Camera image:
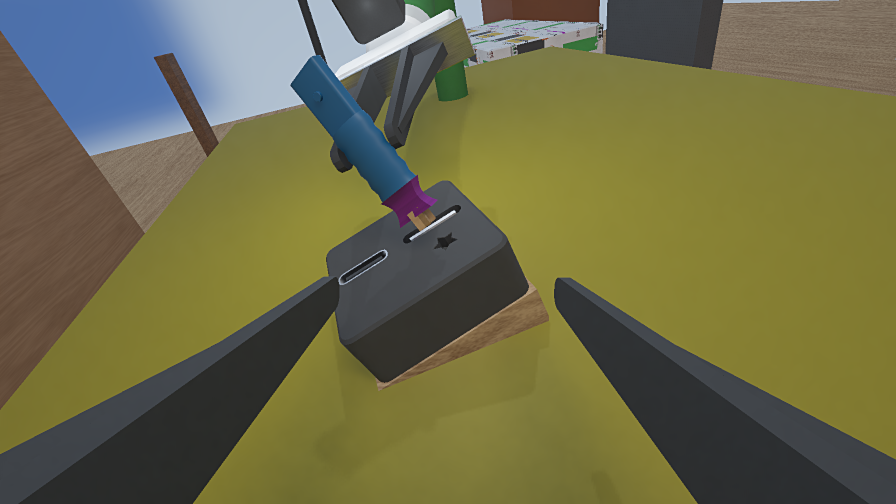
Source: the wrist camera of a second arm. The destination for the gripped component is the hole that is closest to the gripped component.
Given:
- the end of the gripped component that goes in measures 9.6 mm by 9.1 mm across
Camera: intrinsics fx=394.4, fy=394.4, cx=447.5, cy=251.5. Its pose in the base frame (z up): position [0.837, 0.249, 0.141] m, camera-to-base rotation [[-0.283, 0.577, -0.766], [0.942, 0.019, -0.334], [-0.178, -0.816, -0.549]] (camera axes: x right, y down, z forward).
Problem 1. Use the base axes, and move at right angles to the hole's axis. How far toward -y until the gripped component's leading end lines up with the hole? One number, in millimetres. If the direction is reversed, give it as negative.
-2.9
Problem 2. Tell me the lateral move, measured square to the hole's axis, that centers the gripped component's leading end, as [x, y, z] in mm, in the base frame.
[-0.8, 2.9, 0.8]
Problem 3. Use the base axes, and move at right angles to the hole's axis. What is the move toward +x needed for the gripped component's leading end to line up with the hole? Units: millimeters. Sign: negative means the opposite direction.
-0.8
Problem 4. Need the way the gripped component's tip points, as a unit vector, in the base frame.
[0.12, 0.52, -0.84]
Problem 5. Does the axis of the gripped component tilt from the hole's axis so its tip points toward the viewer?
Yes
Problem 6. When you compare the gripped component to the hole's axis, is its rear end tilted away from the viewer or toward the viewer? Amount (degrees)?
Away, 24.3 degrees
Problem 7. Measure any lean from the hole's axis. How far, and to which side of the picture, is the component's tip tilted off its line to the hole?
7.4° to the right
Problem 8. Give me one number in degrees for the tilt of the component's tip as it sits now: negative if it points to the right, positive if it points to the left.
-7.4°
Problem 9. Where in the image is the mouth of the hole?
(444, 241)
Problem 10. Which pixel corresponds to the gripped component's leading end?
(427, 225)
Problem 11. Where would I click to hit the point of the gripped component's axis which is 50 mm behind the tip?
(352, 131)
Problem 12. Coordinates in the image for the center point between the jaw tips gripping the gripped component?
(365, 152)
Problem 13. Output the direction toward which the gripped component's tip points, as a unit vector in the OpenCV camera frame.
[0.61, 0.77, 0.19]
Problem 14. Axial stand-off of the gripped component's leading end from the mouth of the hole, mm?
11.6 mm
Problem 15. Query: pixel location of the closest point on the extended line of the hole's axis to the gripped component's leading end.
(433, 222)
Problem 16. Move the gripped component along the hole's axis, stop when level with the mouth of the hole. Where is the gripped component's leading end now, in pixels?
(438, 244)
